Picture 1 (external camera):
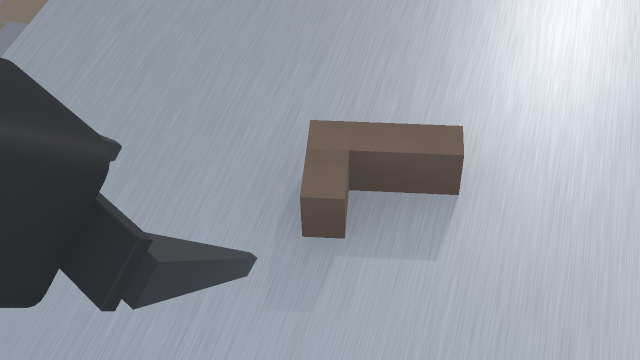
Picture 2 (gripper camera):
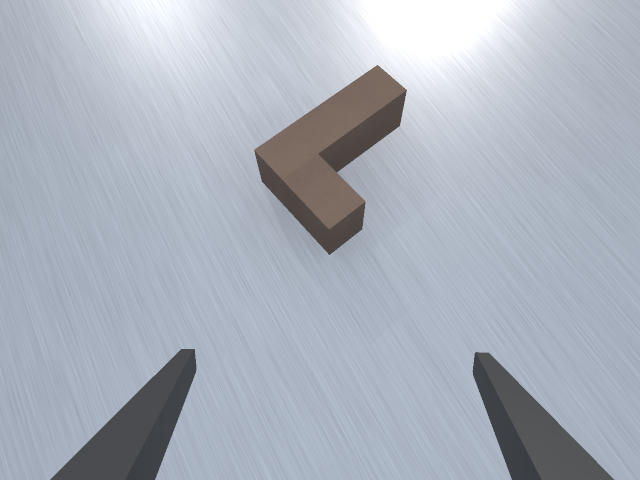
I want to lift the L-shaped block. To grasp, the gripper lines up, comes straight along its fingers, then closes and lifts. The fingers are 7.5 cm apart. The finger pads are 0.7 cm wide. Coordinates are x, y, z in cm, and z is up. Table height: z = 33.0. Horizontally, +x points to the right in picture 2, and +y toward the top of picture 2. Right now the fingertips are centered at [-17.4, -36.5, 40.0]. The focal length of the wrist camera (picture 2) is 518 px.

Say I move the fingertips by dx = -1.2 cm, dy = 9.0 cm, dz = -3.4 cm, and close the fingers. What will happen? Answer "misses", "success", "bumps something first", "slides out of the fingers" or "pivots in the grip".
misses

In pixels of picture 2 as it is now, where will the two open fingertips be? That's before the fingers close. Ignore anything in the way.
[207, 151] and [394, 151]

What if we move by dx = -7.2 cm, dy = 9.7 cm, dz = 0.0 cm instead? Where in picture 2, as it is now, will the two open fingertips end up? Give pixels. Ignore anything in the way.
[19, 82] and [232, 82]

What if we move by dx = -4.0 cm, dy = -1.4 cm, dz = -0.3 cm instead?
[46, 415] and [326, 419]

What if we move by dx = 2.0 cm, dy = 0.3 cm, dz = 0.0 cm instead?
[268, 347] and [545, 350]

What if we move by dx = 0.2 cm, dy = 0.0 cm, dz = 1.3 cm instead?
[190, 348] and [494, 351]

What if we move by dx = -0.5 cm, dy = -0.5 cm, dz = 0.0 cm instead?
[175, 377] and [456, 381]

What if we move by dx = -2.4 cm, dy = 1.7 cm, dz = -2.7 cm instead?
[147, 322] and [372, 324]
